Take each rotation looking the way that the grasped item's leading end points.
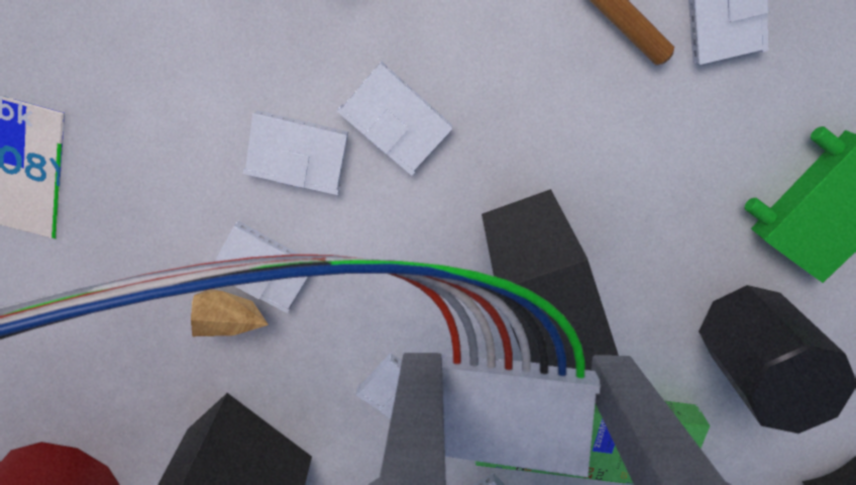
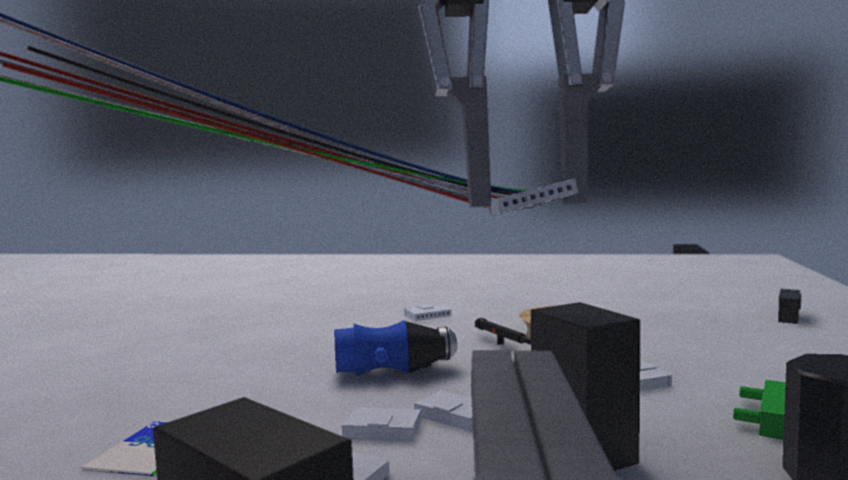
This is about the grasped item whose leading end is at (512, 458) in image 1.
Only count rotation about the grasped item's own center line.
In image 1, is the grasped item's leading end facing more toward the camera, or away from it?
Away
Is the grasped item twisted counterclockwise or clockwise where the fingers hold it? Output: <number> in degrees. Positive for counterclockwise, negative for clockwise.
-12
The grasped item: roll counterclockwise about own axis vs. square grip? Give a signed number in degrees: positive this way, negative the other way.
-12
